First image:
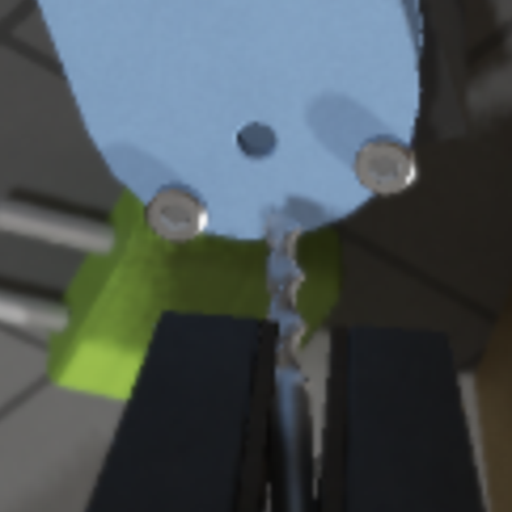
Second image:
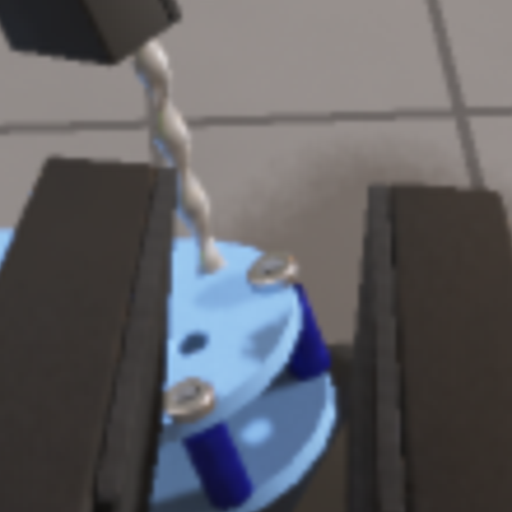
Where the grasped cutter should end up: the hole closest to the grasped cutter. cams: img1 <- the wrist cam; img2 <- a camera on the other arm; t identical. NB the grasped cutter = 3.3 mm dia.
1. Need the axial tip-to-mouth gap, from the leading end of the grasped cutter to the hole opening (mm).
8.7 mm
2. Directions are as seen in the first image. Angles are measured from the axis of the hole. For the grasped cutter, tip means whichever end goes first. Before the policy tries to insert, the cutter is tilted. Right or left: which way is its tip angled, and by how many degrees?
Left, 5.6 degrees
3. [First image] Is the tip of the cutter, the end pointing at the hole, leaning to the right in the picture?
No
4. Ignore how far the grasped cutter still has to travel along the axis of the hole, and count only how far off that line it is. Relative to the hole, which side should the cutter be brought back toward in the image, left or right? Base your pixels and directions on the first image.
Left
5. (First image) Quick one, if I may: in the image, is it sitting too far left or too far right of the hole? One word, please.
right
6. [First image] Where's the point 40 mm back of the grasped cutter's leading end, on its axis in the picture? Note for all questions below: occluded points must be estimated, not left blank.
(292, 488)
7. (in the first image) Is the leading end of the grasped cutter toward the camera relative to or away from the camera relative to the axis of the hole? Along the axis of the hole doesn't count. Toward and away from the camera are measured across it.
Away
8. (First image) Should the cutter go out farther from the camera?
No
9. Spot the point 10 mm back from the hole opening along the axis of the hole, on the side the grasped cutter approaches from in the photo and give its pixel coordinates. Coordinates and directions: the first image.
(244, 189)
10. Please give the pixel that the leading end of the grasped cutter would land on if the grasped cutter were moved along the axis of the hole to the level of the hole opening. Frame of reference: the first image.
(291, 179)
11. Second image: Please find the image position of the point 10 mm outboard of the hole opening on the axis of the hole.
(160, 270)
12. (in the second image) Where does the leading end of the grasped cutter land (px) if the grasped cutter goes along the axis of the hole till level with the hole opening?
(236, 332)
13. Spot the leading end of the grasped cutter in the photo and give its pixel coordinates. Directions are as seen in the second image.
(211, 270)
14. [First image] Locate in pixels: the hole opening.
(255, 141)
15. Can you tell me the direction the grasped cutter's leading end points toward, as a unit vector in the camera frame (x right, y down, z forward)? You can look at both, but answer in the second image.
[0.21, 0.87, 0.45]
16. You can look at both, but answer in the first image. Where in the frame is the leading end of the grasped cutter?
(283, 222)
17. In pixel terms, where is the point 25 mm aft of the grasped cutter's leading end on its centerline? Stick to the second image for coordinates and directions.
(149, 61)
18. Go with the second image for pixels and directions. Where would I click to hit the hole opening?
(191, 342)
